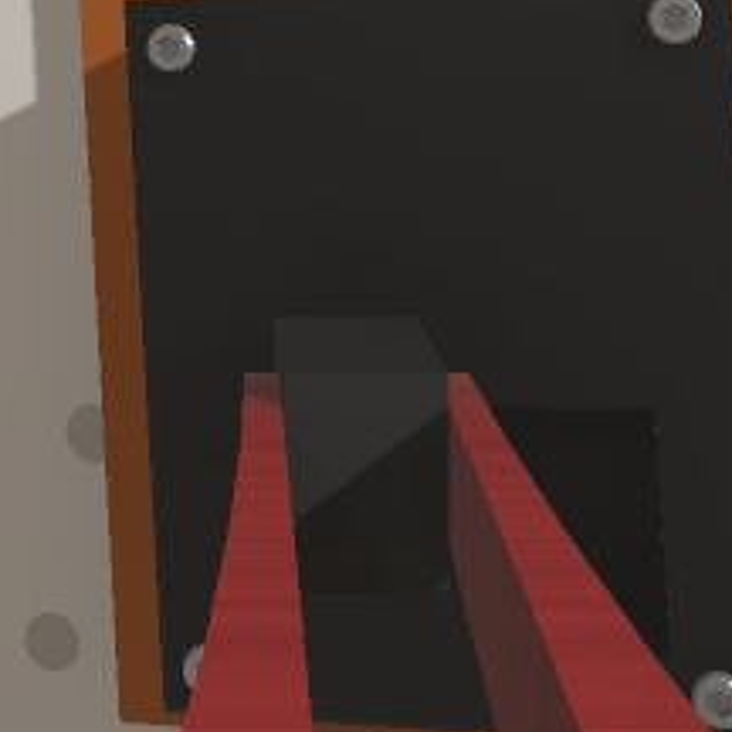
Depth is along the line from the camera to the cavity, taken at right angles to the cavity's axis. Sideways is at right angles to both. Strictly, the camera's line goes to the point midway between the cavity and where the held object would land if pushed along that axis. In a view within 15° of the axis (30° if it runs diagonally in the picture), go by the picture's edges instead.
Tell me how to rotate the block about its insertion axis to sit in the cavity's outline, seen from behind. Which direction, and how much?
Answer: Counterclockwise, 4 degrees

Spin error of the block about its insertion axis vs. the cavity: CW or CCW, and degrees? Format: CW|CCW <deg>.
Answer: CW 4

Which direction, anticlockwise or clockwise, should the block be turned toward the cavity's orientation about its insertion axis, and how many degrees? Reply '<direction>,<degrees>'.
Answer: anticlockwise,4

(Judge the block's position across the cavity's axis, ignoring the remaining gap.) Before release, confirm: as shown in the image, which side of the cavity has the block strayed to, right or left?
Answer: Left

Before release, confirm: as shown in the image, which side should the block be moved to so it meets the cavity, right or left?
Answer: Right

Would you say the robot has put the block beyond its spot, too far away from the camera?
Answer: No

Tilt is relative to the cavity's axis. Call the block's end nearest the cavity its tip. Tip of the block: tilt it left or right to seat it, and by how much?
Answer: Right by 15°
